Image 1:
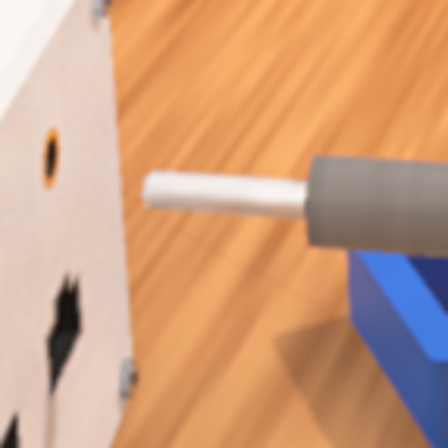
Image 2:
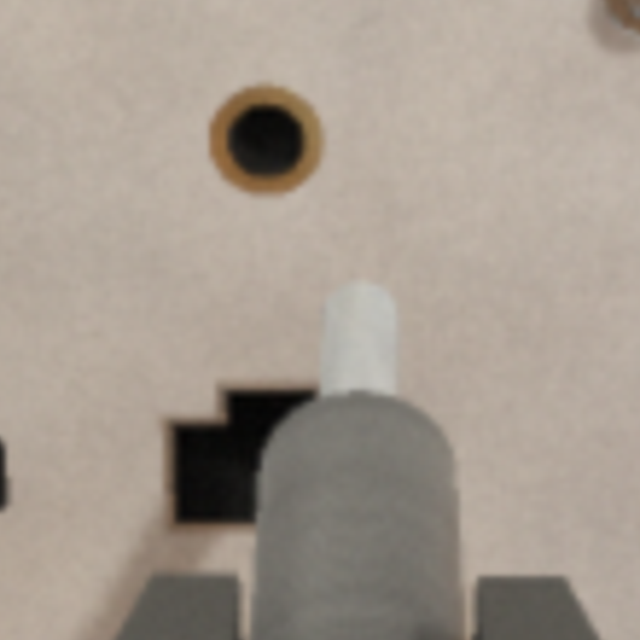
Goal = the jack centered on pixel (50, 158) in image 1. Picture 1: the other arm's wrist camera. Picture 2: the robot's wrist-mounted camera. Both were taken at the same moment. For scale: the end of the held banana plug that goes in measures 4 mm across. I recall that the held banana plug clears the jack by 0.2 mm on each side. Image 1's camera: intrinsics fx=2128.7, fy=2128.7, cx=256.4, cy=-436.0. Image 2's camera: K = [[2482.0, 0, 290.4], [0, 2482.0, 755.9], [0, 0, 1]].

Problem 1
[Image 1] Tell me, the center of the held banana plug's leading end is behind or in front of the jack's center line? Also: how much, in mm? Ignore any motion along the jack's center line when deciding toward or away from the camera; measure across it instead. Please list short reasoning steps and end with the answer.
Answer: Image 1: leading end at (146, 189), jack at (50, 158)
Image 2: leading end at (359, 311), jack at (266, 141)
Let g be the gap along the axis, d the offset away from image 1's camera, and s the offset downward in image 1
s ≈ 2.5 mm
In image 1 it looks 10.4 mm out along the axis: 0.96 g + 0.28 d = 10.4
In image 2 it looks 5.8 mm across the axis (right is positive): 0.9 d - 0.43 s = 5.8
Solving: g = 8.6 mm, d = 7.6 mm
Answer: Behind, 7.6 mm
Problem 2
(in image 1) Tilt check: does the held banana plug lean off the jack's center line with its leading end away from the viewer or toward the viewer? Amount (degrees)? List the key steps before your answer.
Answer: If it were straight, the held banana plug would be seen about 76° from end-on
It's seen about 76° from end-on
Its back end leans 76 - 76 = 0°
Answer: 0 degrees
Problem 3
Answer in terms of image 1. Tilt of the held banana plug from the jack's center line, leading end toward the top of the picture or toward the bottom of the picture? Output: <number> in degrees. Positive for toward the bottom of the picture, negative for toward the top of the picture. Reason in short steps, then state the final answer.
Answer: Leading end at (146, 189)
30 mm back along its center line: (427, 208)
If it were straight, that would be at (427, 208)
The difference has a component of 0.0 px toward the top of the picture
At about 10.09 px/mm, that's 0.0 / 10.09 = 0.0 mm
Its back end leans asin(0.0 / 30) = 0° that way
Answer: 0
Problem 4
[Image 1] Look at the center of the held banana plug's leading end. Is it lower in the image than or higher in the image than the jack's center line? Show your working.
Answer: Leading end at (146, 189), jack at (50, 158)
Gap along the axis ≈ 8.6 mm
Pushed straight in, it lands at (68, 183)
Its miss has a component of 24.7 px toward the bottom of the picture
Scale that way ≈ 9.87 px/mm
Offset = 24.7 / 9.87 = 2.5 mm
Answer: Lower
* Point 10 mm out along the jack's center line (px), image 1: (144, 164)
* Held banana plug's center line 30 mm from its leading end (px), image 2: (357, 615)
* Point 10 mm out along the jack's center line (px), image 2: (259, 216)
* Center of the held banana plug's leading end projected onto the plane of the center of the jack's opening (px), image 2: (360, 244)
